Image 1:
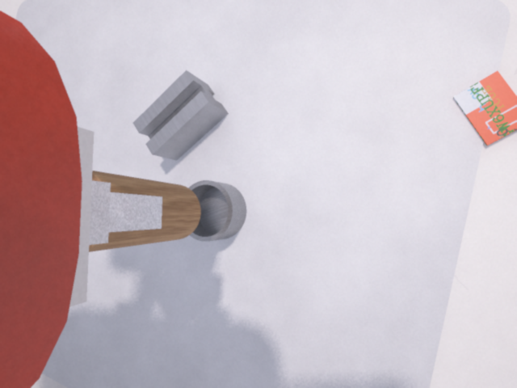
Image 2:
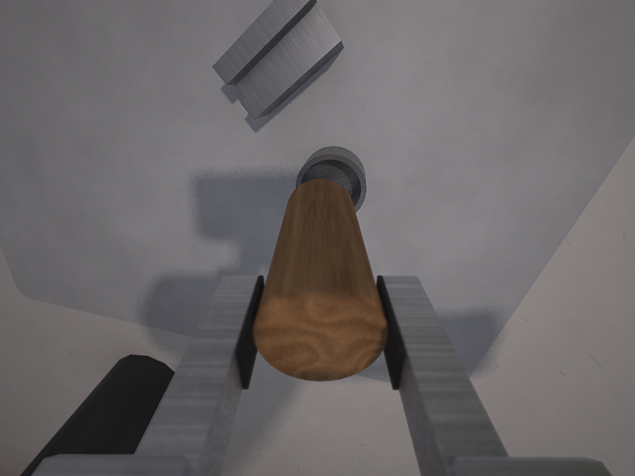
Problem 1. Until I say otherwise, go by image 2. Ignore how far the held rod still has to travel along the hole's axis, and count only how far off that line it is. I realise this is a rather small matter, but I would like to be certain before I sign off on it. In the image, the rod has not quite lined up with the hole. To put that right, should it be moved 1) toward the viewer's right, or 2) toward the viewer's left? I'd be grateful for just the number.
1
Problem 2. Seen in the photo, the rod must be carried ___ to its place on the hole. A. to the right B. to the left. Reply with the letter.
A
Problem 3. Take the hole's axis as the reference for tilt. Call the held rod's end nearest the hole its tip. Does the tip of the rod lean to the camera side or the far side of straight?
It leans to the far side, by 2°.
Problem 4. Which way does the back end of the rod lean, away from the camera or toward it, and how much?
Toward the camera, 2 degrees.
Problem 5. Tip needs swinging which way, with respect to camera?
Toward the camera.
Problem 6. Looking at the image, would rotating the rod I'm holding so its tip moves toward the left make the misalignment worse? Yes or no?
Yes
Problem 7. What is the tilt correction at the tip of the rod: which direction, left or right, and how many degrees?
Right, 6°
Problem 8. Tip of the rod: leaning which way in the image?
Left
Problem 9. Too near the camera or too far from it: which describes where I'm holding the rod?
Too far from it.
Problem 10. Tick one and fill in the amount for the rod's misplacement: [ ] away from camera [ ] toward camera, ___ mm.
Away from camera, 1.7 mm
